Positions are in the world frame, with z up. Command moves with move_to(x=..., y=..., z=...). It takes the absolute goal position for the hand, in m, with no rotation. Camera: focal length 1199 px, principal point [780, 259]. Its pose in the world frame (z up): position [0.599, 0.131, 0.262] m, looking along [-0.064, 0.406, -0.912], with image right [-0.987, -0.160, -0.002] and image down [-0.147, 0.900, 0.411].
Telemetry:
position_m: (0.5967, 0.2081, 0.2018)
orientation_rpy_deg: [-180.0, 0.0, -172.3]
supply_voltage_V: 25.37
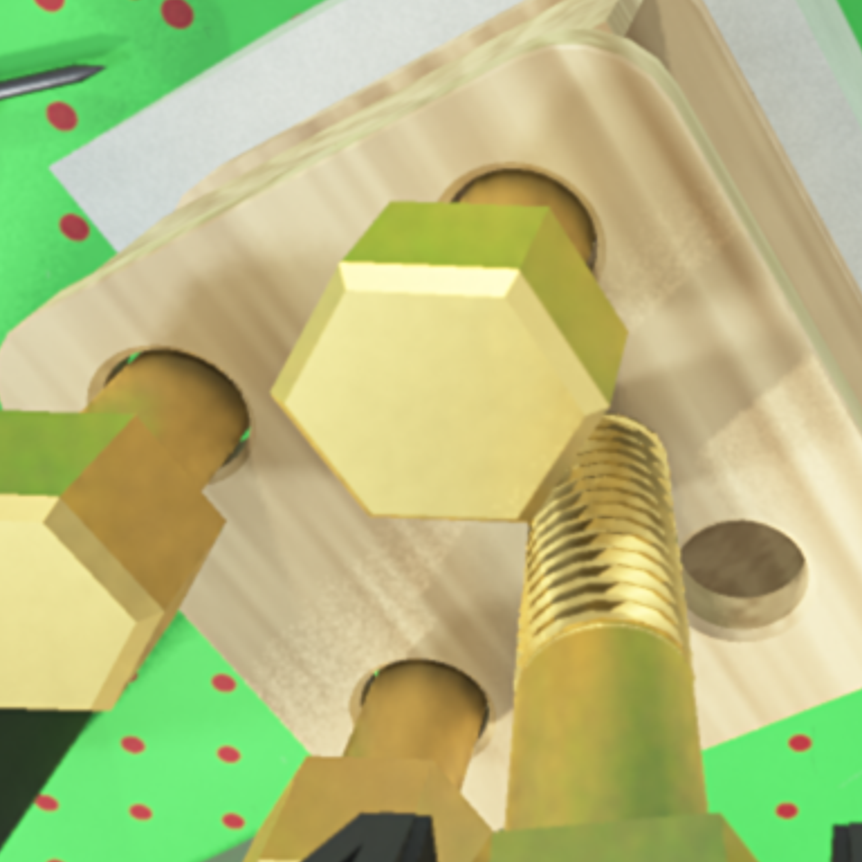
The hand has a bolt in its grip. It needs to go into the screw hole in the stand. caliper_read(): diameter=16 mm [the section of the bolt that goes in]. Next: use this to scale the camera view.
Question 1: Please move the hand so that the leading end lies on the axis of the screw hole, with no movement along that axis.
move_to(x=0.5780, y=0.2249, z=0.2018)

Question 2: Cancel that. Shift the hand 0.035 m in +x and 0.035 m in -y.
move_to(x=0.6317, y=0.1731, z=0.2018)
